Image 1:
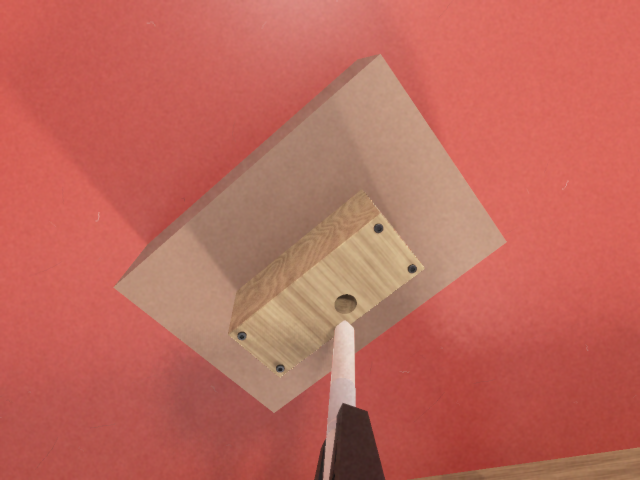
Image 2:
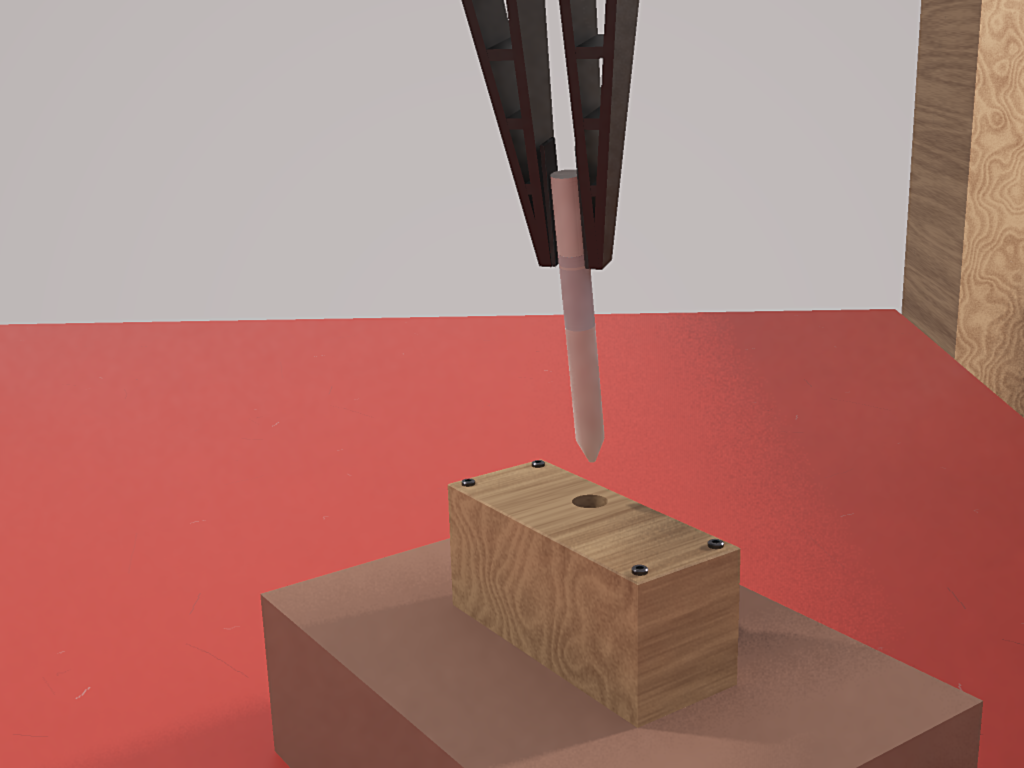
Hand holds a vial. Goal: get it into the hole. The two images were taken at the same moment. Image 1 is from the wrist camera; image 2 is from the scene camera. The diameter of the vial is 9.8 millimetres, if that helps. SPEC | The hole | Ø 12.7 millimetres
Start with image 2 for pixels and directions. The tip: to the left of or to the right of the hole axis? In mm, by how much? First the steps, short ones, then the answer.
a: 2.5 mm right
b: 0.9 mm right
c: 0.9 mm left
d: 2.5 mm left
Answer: Tip at [592, 460], hole at [590, 501]
Gap along the axis ≈ 16.0 mm
Pushed straight in, it lands at [592, 504]
Its miss has a component of 2.7 px to the right
Scale that way ≈ 2.89 px/mm
Offset = 2.7 / 2.89 = 0.9 mm
Answer: b
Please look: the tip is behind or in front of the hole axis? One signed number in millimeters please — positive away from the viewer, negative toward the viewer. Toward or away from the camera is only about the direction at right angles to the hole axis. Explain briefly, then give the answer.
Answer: Image 2: tip at [592, 460], hole at [590, 501]
Image 1: tip at [344, 322], hole at [345, 304]
Let g be the gap along the axis, d the offset away from image 2's camera, and s the offset to the right in image 2
s ≈ 0.9 mm
In image 2 it looks 13.8 mm out along the axis: 0.93 g + 0.37 d = 13.8
In image 1 it looks -3.1 mm across the axis (right is positive): 0.97 d - 0.24 s = -3.1
Solving: g = 16.0 mm, d = -3.0 mm
Answer: -3.0
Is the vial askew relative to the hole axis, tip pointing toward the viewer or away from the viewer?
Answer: away
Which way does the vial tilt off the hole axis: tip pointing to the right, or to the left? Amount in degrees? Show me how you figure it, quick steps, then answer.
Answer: Tip at [592, 460]
50 mm back along its center line: [580, 326]
If it were straight, that would be at [591, 318]
The difference has a component of 10.8 px to the left
At about 3.06 px/mm, that's 10.8 / 3.06 = 3.5 mm
Its back end leans asin(3.5 / 50) = 4° that way, so its tip points to the right
Answer: 4° right
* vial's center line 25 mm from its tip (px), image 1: [343, 350]
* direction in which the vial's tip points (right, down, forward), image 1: [0.05, -0.32, 0.95]
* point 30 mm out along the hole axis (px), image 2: [589, 419]
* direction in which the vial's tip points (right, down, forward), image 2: [0.11, 0.90, 0.43]
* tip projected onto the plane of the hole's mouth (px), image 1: [340, 306]
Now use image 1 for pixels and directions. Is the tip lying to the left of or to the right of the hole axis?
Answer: left
